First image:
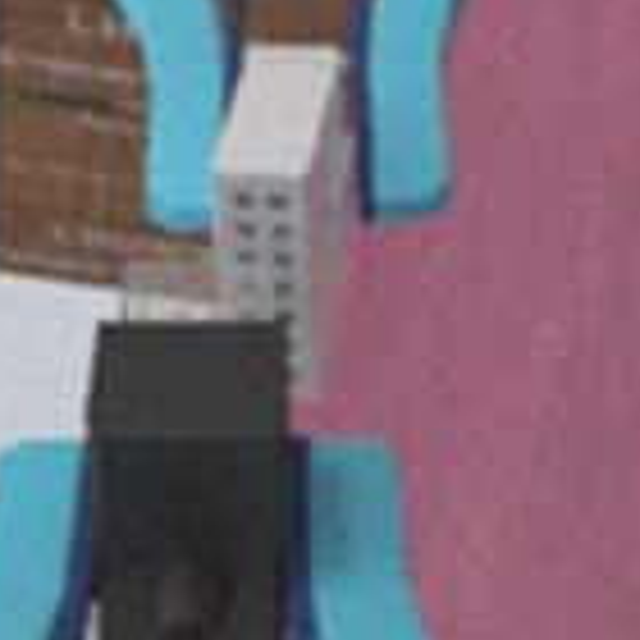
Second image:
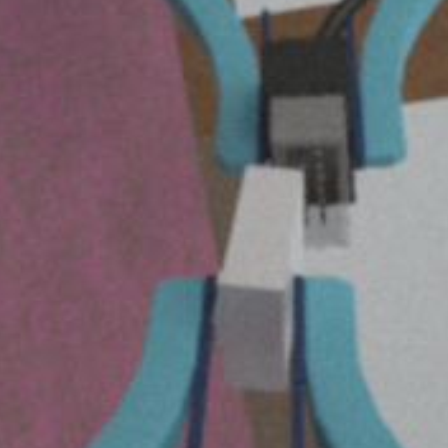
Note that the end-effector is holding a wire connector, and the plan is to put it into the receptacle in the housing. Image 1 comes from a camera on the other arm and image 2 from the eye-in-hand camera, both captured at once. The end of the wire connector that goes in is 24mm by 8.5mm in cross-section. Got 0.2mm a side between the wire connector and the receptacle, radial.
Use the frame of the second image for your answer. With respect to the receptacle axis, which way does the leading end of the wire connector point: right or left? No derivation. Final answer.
right
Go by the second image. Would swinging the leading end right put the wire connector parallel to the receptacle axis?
no
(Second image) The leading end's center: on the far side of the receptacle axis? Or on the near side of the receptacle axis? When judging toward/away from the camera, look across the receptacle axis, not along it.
near side
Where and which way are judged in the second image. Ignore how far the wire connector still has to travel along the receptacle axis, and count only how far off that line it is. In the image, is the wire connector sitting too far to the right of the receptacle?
No
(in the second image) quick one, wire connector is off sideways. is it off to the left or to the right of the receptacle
to the left
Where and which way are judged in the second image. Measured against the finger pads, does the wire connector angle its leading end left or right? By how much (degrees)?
right, 8°
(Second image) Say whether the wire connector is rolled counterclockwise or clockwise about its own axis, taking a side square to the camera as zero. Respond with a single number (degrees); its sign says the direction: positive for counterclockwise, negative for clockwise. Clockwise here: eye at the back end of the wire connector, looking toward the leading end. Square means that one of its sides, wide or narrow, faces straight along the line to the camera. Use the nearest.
7
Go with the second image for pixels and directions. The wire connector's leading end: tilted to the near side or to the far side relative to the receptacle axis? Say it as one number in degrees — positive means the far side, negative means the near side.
-1
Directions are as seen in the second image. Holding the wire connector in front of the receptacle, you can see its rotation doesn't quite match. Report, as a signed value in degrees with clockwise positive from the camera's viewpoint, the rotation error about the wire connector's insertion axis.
+3 degrees
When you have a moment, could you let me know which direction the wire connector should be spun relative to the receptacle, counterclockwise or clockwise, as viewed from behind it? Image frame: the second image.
Counterclockwise
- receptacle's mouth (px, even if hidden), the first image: (200, 391)
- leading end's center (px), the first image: (266, 288)
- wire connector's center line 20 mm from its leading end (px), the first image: (297, 173)
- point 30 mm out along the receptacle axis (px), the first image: (210, 205)
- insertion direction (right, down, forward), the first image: [0.00, 0.41, -0.91]
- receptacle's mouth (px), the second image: (312, 197)
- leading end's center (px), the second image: (276, 217)
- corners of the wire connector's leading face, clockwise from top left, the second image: (247, 163), (303, 169), (302, 267), (251, 261)
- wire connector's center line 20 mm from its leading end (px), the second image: (255, 328)
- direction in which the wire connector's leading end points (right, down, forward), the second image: [0.11, -0.63, 0.76]
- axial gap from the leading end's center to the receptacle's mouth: 8.0 mm
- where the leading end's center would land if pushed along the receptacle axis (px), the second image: (276, 178)
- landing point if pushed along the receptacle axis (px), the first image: (266, 342)
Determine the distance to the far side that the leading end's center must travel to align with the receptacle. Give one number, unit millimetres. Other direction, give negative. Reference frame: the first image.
5.3
